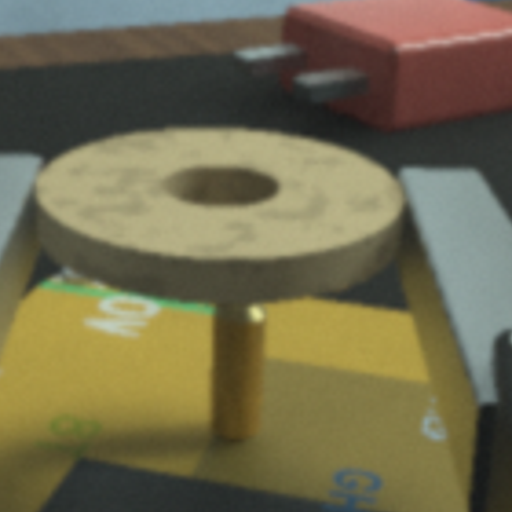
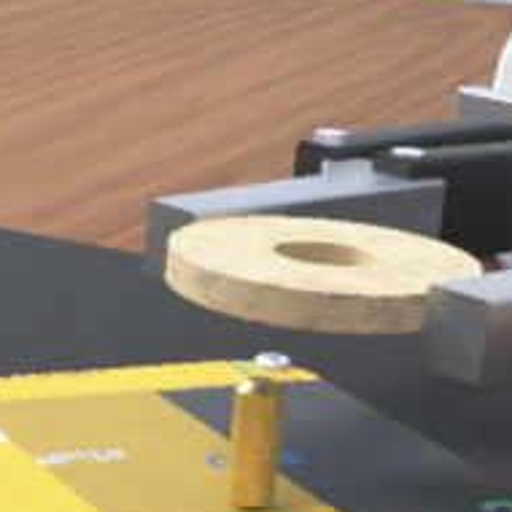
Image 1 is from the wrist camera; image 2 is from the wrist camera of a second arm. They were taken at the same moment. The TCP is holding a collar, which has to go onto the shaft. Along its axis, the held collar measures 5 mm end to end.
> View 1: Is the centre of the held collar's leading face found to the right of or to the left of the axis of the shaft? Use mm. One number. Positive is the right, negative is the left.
-2.6
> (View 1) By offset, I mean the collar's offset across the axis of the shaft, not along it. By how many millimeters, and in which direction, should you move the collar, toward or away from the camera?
6.2 mm away from the camera
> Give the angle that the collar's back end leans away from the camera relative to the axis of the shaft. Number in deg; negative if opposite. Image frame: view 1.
0
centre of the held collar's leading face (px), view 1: (219, 228)
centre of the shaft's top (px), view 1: (240, 301)
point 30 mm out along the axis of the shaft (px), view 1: (250, 45)
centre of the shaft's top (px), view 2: (261, 379)
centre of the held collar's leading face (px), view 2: (320, 291)
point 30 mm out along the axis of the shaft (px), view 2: (285, 143)
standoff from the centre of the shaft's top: 11.4 mm
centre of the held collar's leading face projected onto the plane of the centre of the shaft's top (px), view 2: (310, 378)
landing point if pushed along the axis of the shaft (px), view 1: (216, 325)
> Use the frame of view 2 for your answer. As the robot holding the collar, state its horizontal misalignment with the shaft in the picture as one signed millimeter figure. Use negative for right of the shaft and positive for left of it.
-6.1 mm
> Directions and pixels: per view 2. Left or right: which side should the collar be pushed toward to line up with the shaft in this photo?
left
